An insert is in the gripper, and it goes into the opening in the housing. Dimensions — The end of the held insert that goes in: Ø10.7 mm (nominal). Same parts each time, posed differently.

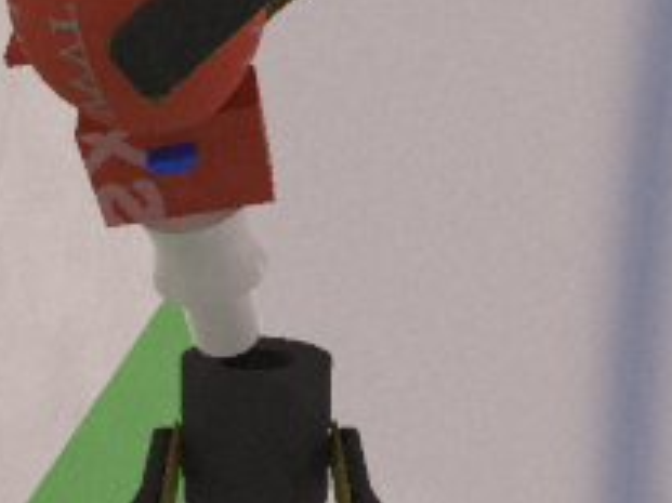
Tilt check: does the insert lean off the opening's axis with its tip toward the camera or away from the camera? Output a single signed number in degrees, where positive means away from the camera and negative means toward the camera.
29
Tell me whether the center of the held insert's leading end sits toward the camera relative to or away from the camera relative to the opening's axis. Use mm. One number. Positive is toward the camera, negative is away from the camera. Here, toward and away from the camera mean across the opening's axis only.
6
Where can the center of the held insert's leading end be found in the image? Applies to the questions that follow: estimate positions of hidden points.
(227, 332)
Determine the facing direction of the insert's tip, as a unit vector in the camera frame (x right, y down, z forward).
[0.16, 0.69, 0.71]

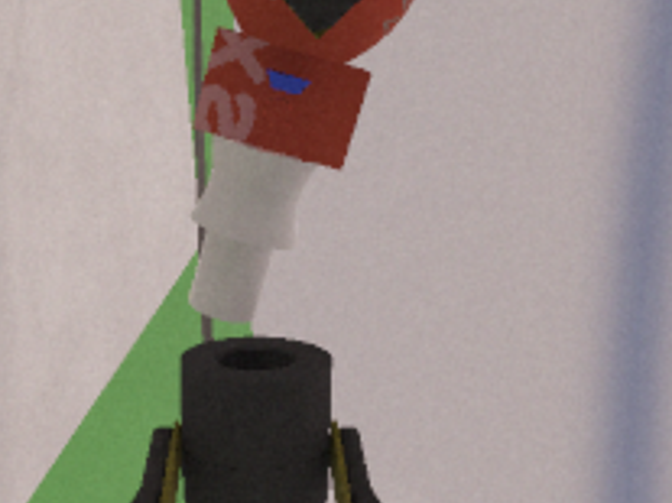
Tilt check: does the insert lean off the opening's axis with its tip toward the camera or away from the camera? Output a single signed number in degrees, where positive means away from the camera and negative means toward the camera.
4
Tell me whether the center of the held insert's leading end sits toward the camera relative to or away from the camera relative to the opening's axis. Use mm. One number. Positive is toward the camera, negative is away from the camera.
2
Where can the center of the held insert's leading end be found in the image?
(221, 309)
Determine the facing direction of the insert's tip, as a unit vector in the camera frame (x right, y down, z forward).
[-0.27, 0.90, 0.34]

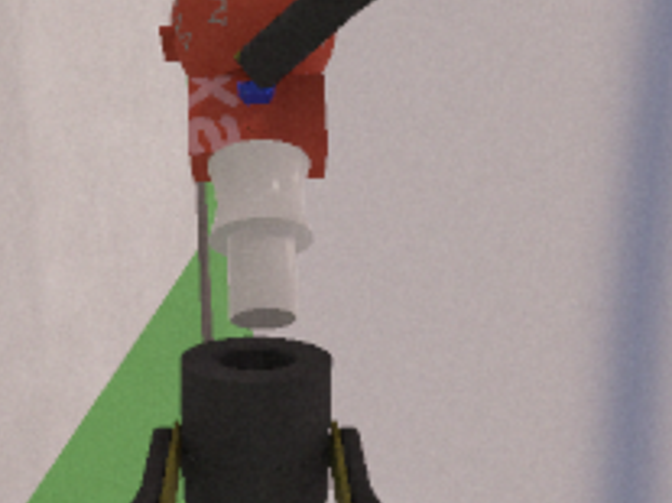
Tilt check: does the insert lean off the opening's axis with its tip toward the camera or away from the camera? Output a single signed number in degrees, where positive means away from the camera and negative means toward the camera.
-34
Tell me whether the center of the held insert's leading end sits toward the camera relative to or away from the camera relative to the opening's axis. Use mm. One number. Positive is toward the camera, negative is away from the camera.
4
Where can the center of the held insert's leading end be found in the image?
(263, 319)
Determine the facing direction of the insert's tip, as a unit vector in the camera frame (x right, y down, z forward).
[0.03, 0.96, -0.29]

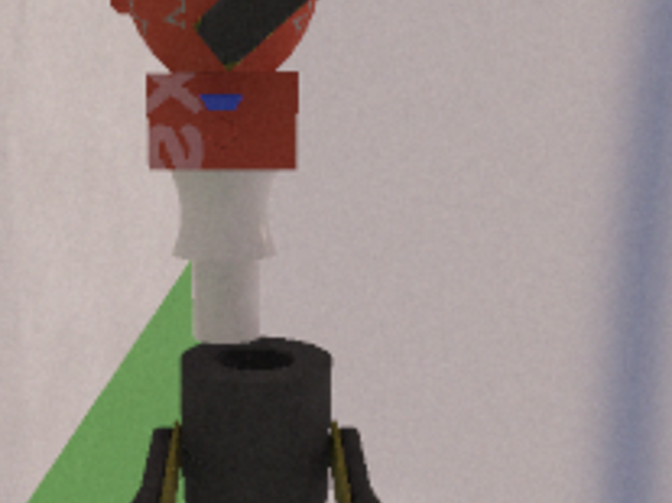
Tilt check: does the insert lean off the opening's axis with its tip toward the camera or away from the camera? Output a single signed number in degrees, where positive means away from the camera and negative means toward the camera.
-4
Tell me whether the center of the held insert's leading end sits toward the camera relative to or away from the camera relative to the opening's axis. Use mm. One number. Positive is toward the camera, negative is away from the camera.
0
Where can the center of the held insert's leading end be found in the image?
(226, 336)
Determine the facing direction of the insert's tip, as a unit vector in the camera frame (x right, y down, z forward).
[0.01, 0.97, 0.23]

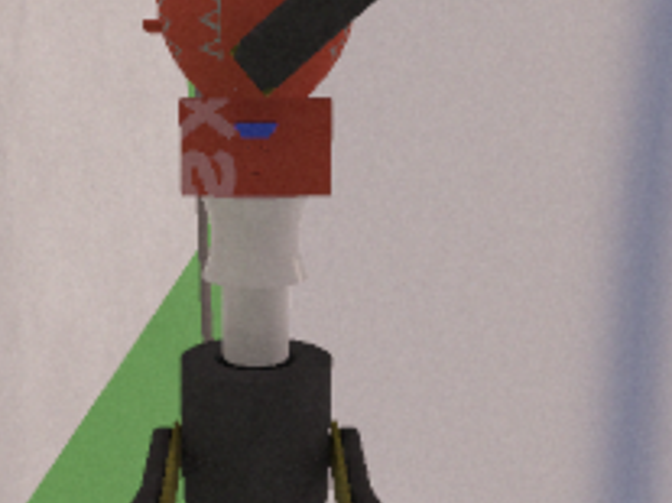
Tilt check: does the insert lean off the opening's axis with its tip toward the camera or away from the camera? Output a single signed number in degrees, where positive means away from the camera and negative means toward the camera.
0
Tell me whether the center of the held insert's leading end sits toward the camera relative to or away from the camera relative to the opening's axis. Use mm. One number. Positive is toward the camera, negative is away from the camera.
0
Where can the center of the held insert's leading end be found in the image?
(255, 356)
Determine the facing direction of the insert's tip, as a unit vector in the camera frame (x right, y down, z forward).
[0.00, 0.96, 0.29]

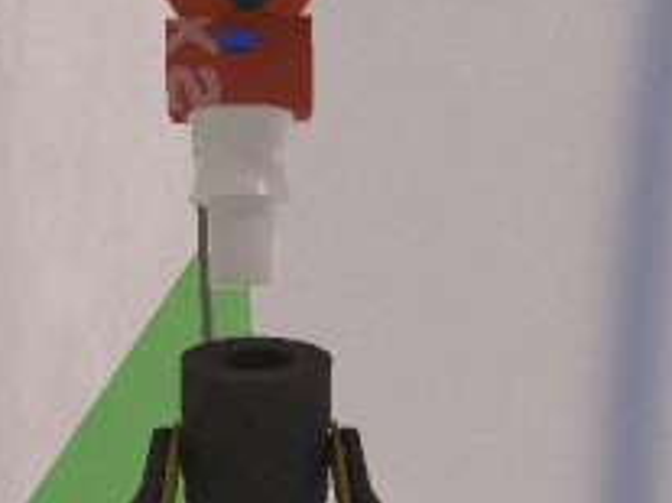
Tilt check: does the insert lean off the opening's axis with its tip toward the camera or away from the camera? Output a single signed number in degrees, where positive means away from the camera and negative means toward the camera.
-14
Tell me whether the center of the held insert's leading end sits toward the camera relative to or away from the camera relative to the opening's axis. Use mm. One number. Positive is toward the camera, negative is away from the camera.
0
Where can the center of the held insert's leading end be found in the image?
(243, 285)
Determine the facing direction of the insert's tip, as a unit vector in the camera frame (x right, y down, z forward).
[0.02, 1.00, 0.06]

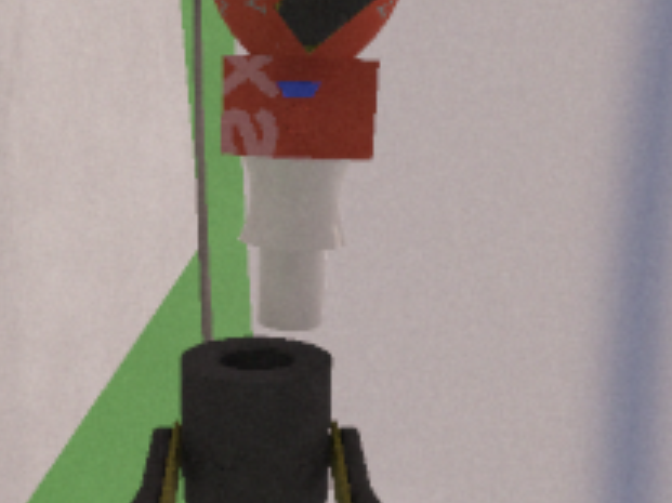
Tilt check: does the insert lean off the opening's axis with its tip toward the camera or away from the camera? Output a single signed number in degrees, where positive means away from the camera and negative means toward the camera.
1
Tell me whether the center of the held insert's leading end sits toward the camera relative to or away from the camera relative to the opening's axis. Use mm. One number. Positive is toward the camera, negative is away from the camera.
0
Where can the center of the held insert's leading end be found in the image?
(289, 322)
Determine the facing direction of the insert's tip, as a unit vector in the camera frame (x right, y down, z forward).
[-0.03, 0.95, 0.31]
